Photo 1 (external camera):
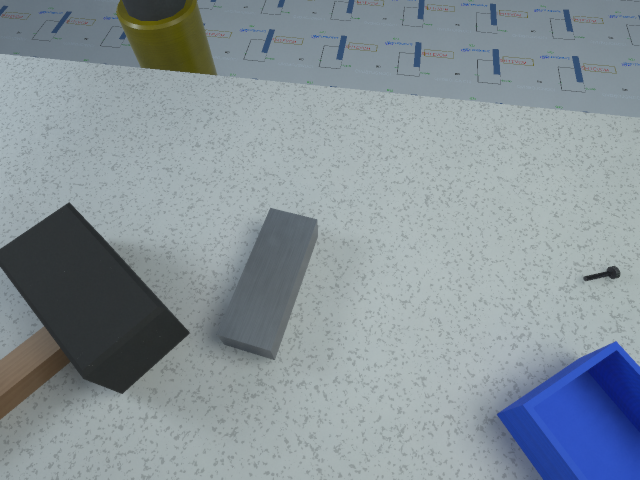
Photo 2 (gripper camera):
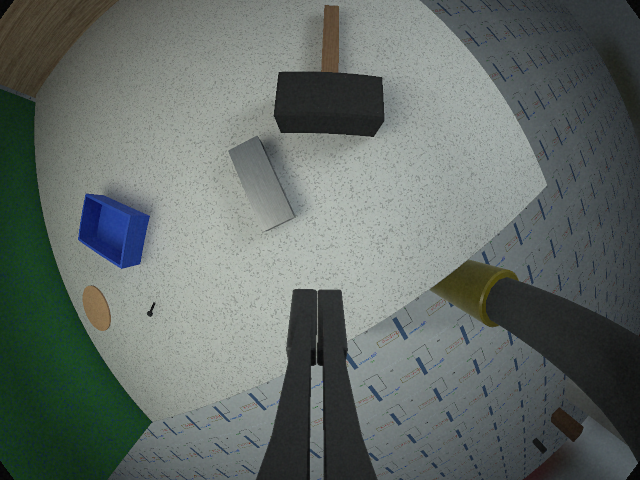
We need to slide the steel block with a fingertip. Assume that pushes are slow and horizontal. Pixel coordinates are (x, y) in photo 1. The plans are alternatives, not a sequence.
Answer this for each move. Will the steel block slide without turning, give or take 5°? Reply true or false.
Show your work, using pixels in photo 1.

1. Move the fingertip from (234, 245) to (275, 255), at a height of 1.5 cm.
Center of mass: (272, 280)
Looking along the push, its line passes 1.9 cm left of the center of mass.
Pushing on the left turns it clockwise.
Answer: false

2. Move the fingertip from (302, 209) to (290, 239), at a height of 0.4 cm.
Center of mass: (272, 280)
The line of the push goes through the center of mass.
That leaves almost no lever to turn it.
Answer: true

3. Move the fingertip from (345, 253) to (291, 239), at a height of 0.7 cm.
Center of mass: (272, 280)
Looking along the push, its line passes 3.9 cm right of the center of mass.
Pushing on the right turns it counterclockwise.
Answer: false

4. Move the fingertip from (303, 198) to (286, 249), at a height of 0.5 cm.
Center of mass: (272, 280)
The line of the push goes through the center of mass.
That leaves almost no lever to turn it.
Answer: true

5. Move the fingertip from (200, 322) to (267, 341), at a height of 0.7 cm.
Center of mass: (272, 280)
Looking along the push, its line passes 4.3 cm right of the center of mass.
Pushing on the right turns it counterclockwise.
Answer: false

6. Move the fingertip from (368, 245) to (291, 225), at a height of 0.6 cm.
Center of mass: (272, 280)
Looking along the push, its line passes 5.2 cm right of the center of mass.
Pushing on the right turns it counterclockwise.
Answer: false
